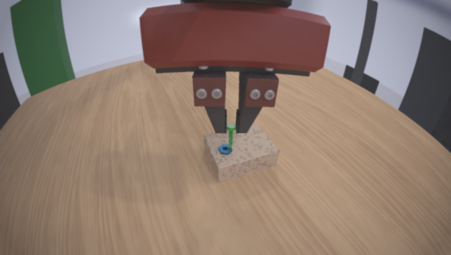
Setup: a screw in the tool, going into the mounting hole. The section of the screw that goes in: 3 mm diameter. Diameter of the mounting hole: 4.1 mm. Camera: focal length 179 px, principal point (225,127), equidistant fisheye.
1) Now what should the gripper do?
Move the screw 3.9 mm to the left and 1.4 mm toward the viewer. Then slide it straight in.
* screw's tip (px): (230,147)
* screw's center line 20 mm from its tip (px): (231,126)
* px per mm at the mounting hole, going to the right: 1.3
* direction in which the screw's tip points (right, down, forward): [-0.02, 0.81, 0.59]
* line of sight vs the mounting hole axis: 47°
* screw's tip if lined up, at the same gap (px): (225,147)
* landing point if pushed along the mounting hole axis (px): (230,147)
